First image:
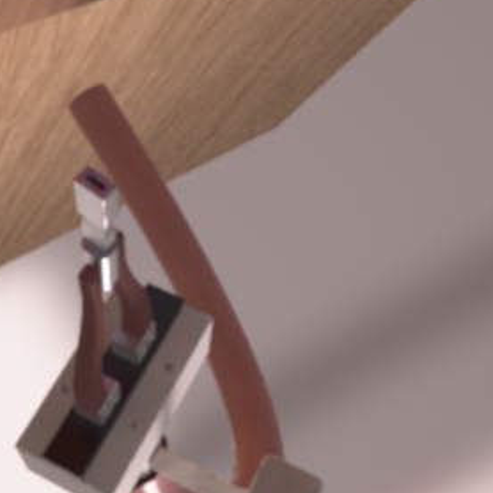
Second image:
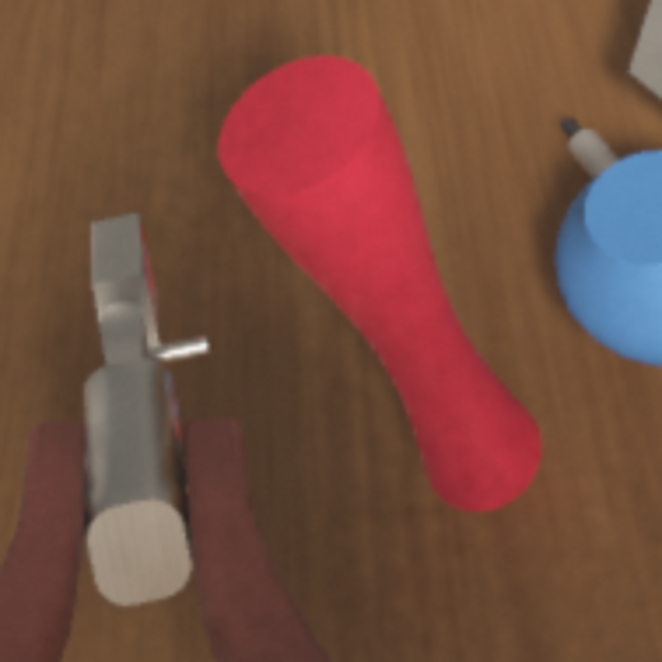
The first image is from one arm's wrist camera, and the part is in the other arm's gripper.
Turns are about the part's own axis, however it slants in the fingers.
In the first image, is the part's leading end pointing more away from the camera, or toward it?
toward

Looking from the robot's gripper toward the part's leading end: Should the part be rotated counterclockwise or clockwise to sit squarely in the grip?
clockwise
